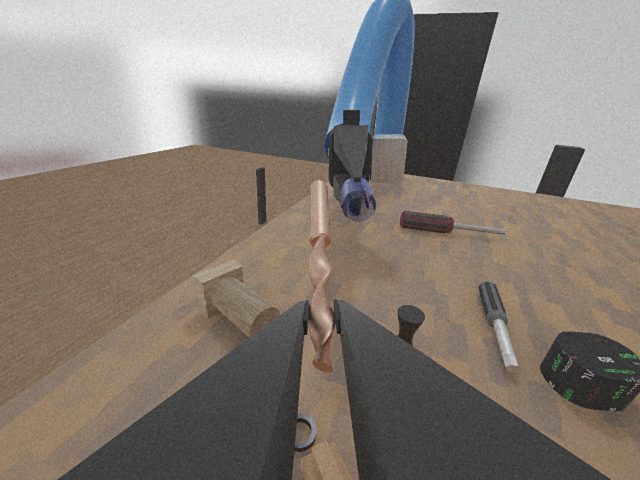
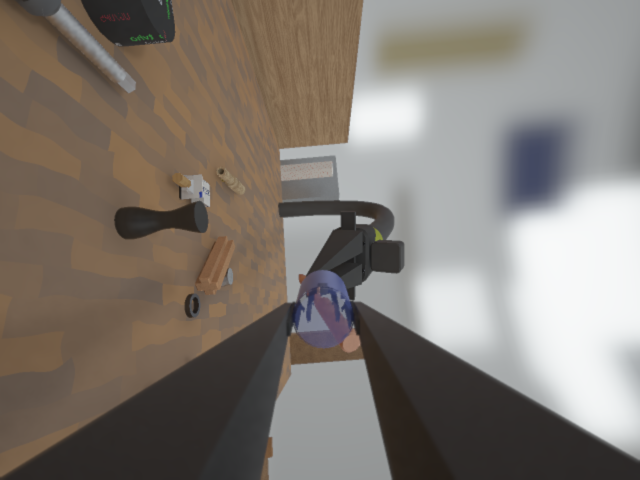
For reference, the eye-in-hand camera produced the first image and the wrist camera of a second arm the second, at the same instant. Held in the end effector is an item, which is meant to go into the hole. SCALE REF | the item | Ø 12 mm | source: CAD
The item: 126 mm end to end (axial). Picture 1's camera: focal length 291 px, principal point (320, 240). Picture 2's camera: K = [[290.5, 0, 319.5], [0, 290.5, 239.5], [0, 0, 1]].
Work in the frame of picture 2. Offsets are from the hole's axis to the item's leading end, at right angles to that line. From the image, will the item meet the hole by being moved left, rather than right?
Yes

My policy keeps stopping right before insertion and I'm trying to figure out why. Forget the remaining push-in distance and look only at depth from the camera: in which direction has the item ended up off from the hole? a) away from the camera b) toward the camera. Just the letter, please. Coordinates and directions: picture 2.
a

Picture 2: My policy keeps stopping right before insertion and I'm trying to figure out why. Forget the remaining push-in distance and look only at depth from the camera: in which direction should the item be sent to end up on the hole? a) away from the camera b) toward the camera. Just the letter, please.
b

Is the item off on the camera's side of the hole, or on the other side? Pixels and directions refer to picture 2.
the other side

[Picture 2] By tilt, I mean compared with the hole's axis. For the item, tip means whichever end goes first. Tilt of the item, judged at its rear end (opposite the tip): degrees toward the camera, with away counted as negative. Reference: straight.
6°

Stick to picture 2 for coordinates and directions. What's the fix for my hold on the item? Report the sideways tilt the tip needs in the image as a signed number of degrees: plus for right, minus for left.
-15°

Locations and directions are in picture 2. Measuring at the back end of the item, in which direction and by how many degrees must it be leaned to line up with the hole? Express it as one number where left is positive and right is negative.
-15°
